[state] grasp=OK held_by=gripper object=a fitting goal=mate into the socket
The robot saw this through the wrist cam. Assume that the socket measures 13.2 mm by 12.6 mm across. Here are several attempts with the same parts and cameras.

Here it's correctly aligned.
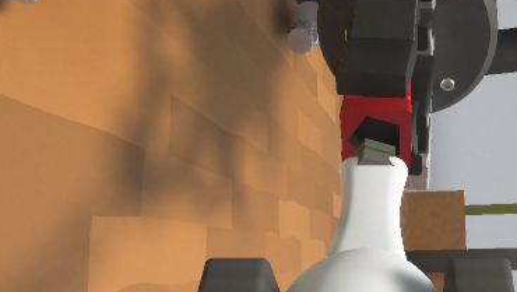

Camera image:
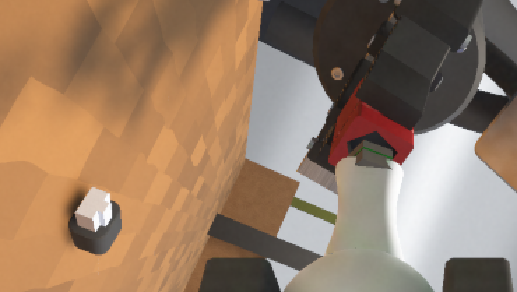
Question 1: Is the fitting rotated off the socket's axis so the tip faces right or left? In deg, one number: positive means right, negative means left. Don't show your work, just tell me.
-1
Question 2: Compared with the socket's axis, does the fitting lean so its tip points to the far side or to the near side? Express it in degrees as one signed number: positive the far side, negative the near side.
1
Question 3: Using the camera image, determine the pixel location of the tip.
x=369, y=160
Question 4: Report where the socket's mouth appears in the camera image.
x=370, y=154

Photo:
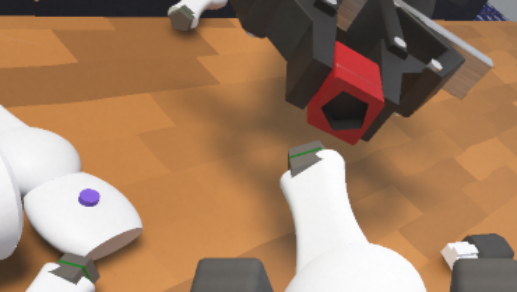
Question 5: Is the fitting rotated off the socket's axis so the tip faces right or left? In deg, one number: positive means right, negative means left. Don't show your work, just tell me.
-9
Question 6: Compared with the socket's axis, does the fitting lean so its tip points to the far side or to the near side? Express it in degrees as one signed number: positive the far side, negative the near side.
4
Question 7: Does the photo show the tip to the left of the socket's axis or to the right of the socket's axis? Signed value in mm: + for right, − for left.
-8.9
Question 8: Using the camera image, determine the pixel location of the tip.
x=309, y=161
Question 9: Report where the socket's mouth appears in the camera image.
x=345, y=112

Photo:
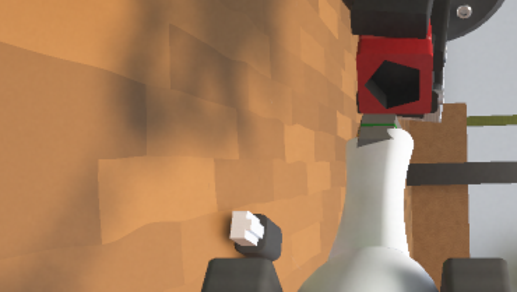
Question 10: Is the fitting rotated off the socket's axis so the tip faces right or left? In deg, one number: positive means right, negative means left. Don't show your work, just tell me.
2
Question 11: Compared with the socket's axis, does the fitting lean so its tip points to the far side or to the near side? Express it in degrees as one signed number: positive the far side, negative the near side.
-1
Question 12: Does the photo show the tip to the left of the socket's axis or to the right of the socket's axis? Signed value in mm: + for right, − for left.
-2.8
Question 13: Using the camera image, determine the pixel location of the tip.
x=380, y=130
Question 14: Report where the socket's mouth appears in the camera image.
x=394, y=85

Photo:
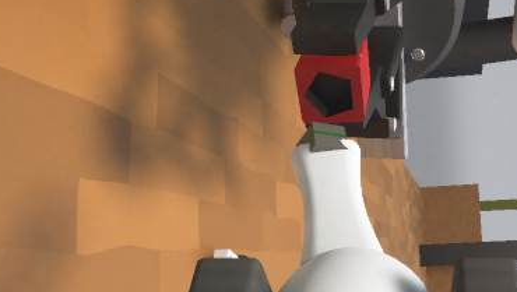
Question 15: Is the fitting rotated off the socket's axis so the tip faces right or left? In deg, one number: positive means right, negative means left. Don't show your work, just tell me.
-14
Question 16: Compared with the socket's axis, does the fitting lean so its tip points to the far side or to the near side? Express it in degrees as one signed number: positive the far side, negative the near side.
-3
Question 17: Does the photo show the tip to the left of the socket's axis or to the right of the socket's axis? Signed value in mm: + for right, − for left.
1.4
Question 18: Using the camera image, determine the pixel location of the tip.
x=323, y=140
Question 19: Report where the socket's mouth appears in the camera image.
x=330, y=95

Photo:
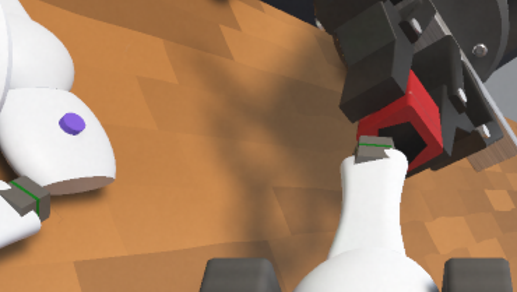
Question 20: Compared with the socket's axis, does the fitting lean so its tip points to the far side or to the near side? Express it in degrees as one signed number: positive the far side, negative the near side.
-2
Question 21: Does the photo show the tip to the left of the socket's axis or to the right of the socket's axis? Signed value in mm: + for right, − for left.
-5.8
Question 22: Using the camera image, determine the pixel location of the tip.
x=375, y=153
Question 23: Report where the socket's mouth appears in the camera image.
x=399, y=144

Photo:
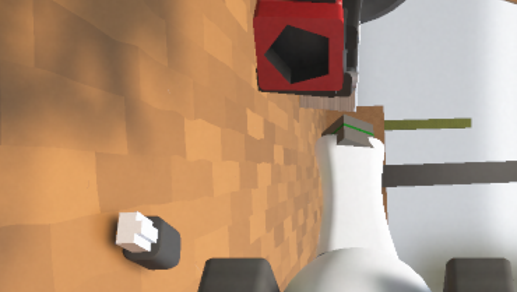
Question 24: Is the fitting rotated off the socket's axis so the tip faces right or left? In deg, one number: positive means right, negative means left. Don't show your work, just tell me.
0
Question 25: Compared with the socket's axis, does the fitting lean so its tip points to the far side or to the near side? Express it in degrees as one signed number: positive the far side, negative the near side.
0
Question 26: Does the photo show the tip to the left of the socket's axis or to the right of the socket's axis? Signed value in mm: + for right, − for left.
9.6
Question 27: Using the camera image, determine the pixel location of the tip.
x=348, y=134
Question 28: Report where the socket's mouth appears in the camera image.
x=300, y=55

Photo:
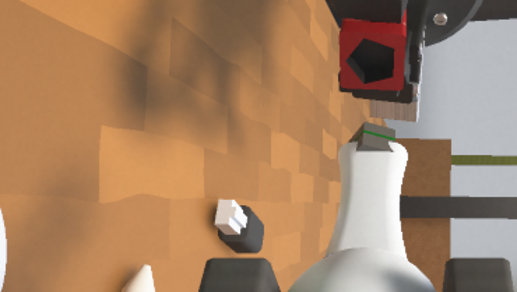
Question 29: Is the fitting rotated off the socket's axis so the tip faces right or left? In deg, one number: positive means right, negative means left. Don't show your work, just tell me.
0
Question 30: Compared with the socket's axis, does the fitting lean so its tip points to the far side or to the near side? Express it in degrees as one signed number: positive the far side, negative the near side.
-1
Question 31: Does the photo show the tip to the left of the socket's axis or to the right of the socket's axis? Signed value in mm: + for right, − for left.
2.2
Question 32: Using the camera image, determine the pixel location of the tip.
x=373, y=141
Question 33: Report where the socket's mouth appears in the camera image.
x=372, y=62
